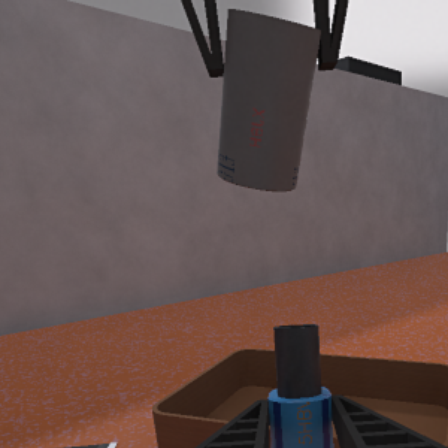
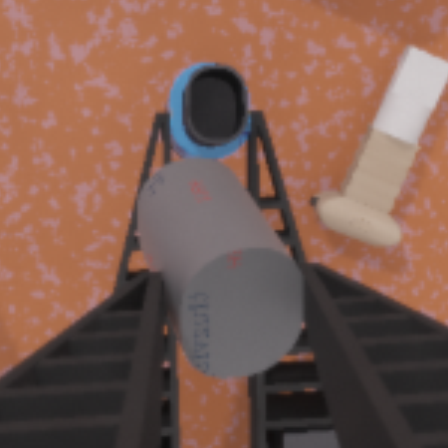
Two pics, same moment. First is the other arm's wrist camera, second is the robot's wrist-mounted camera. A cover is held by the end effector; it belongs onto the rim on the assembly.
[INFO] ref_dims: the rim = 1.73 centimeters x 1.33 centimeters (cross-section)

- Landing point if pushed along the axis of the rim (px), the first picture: [266, 332]
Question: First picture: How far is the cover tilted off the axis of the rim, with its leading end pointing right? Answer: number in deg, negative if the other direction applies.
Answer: -11
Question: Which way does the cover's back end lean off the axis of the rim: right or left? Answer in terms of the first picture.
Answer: Right
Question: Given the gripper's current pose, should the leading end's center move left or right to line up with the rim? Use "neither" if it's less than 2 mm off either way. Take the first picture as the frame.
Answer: Right
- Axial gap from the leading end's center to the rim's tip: 37.2 mm
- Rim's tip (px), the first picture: [295, 326]
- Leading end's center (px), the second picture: [190, 216]
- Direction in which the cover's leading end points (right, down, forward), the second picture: [-0.32, -0.46, 0.83]
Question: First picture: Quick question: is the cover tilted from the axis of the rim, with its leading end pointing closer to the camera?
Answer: No
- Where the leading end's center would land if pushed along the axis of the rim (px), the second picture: [182, 208]
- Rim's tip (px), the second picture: [217, 103]
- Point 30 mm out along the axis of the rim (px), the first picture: [290, 223]
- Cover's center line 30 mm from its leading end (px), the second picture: [241, 311]
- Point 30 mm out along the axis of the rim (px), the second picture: [229, 90]
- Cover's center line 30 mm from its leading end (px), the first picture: [274, 27]
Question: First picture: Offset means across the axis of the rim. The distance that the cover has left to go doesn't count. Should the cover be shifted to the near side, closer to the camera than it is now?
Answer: No
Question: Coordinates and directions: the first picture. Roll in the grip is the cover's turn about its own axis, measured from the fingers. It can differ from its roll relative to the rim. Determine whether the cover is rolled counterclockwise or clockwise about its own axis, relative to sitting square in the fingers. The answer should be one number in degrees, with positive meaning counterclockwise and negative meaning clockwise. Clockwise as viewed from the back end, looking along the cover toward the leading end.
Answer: -2
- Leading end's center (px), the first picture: [257, 178]
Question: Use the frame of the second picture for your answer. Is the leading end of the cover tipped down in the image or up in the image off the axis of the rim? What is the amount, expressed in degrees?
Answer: Up, 26 degrees
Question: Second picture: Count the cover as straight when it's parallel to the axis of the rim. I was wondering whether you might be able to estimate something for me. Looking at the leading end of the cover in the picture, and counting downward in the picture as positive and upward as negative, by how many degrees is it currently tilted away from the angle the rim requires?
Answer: -26°
